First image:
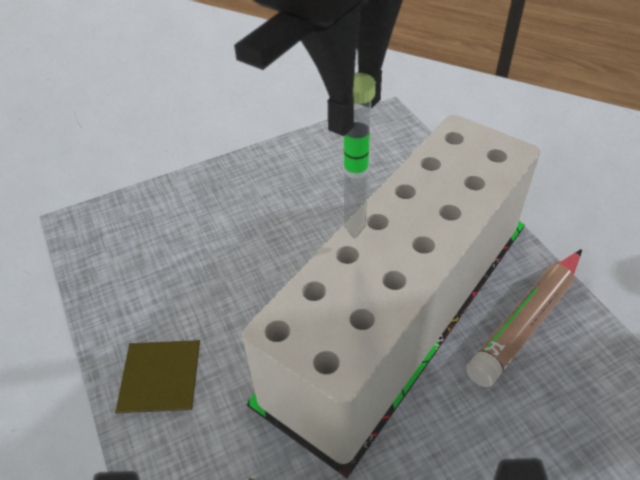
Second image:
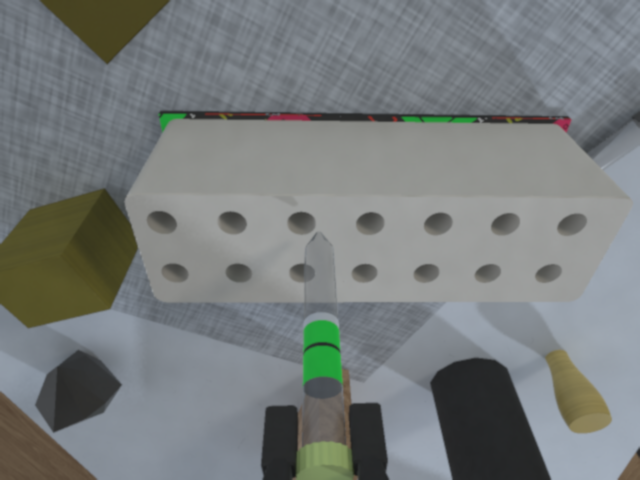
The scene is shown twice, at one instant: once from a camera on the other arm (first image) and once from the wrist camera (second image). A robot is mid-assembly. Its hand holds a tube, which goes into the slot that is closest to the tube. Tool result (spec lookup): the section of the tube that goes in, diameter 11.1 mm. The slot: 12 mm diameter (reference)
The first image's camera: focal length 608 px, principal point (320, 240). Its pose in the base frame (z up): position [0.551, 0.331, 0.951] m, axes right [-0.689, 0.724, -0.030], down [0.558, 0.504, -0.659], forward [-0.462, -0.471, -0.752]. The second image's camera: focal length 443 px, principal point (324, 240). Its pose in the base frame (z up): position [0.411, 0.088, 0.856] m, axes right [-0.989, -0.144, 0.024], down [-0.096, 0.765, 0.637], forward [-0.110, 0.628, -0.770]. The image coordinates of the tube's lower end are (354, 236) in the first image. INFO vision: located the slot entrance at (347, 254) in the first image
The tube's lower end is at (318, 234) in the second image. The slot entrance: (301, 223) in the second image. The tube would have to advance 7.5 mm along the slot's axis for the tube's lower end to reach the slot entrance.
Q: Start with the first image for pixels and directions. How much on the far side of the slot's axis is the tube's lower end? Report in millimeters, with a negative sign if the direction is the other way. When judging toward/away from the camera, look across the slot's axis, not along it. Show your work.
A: The first image: tip at (354, 236), slot at (347, 254)
The second image: tip at (318, 234), slot at (301, 223)
Let g be the gap along the axis, d the offset away from the first image's camera, and s the offset to the right in the first image
s ≈ 3.6 mm
In the first image it looks 9.4 mm out along the axis: 0.64 g + 0.77 d - 0.01 s = 9.4
In the second image it looks 4.1 mm out along the axis: 0.61 g - 0.46 d + 0.64 s = 4.1
Solving: g = 7.5 mm, d = 6.0 mm
So: 6.0

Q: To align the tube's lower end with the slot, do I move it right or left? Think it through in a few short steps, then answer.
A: Tip at (354, 236), slot at (347, 254)
Gap along the axis ≈ 7.5 mm
Pushed straight in, it lands at (354, 246)
Its miss has a component of 7.0 px right
Scale that way ≈ 1.94 px/mm
Offset = 7.0 / 1.94 = 3.6 mm
So: Left

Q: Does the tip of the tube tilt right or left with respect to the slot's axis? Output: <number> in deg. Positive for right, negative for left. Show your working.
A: Tip at (354, 236)
50 mm back along its center line: (356, 162)
If it were straight, that would be at (356, 162)
The difference has a component of 0.1 px right
At about 2.23 px/mm, that's 0.1 / 2.23 = 0.0 mm
Its tail end leans asin(0.0 / 50) = 0° that way
So: 0
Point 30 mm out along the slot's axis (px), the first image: (347, 214)
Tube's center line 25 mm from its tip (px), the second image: (320, 278)
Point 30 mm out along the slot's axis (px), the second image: (300, 274)
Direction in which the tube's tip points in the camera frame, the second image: [-0.02, -0.64, 0.77]
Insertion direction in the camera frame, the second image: [-0.02, -0.64, 0.77]
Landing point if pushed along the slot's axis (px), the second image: (318, 222)
